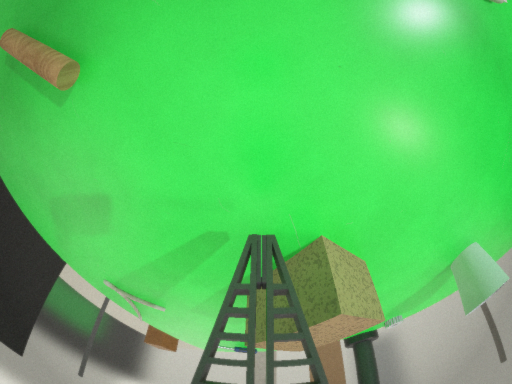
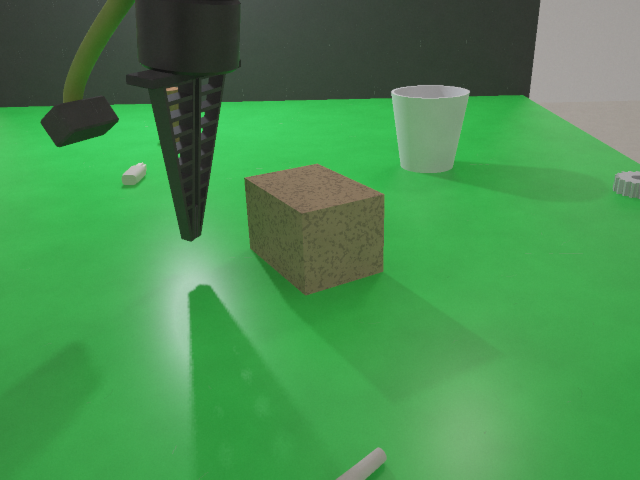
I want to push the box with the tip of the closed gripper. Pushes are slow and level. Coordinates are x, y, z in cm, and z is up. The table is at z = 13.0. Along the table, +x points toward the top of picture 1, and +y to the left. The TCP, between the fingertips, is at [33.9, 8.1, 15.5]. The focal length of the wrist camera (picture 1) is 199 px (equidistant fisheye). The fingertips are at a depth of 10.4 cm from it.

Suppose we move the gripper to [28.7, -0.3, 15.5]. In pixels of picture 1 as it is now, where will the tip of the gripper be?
[364, 279]

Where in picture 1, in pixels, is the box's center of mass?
[310, 306]

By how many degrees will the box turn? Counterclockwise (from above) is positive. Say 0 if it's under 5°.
-47
